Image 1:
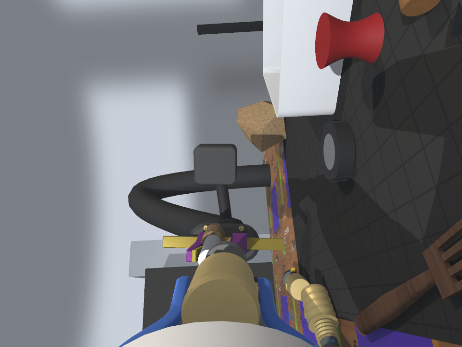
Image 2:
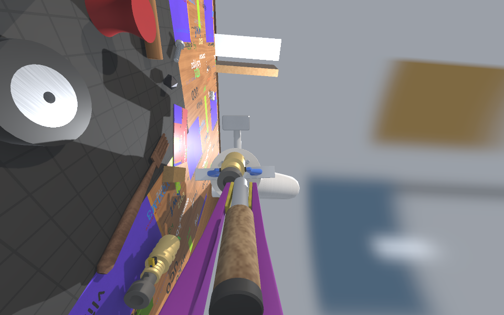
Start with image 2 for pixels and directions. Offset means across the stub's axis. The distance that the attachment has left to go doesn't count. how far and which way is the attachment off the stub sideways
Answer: 9.4 mm left
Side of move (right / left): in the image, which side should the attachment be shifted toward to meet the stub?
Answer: Right
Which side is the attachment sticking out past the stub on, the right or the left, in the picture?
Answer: left
